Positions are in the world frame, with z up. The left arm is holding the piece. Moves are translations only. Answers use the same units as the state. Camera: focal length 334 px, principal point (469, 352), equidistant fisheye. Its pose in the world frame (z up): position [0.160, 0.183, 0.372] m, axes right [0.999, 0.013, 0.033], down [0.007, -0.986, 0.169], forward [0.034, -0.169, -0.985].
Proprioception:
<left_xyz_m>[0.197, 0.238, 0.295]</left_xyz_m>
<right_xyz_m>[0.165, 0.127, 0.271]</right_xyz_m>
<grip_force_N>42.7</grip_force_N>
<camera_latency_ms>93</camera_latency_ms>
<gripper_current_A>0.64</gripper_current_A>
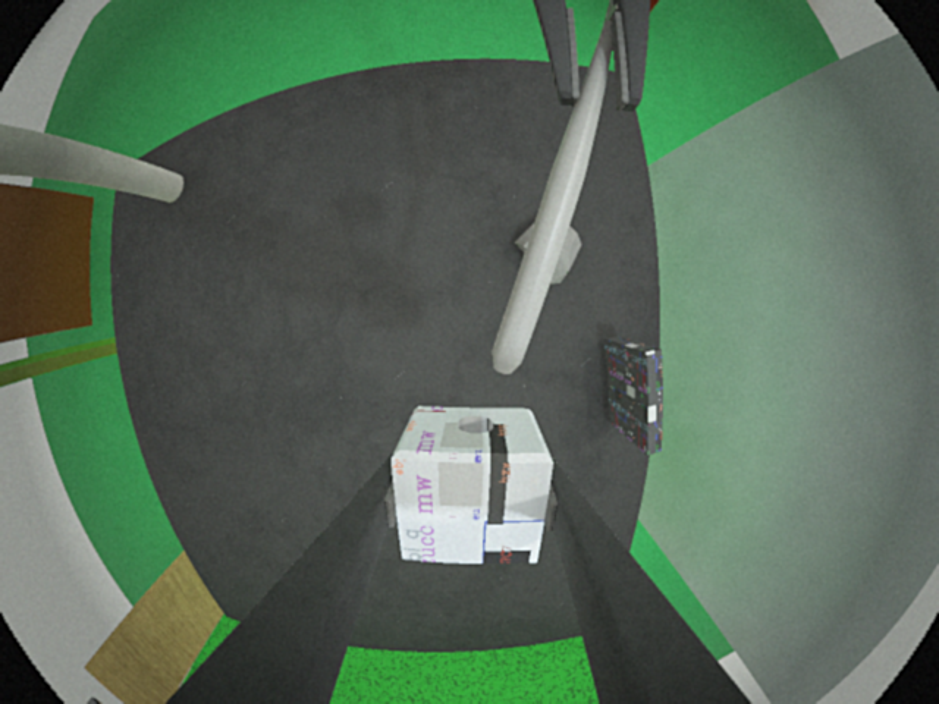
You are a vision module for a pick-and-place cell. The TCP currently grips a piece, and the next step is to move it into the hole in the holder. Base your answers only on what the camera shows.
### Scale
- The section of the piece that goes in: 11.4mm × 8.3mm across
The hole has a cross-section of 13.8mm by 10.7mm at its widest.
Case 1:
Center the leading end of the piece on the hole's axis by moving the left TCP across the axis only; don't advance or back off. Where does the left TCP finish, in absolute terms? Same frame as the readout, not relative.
[0.190, 0.238, 0.290]
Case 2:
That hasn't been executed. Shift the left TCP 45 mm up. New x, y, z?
[0.197, 0.238, 0.340]
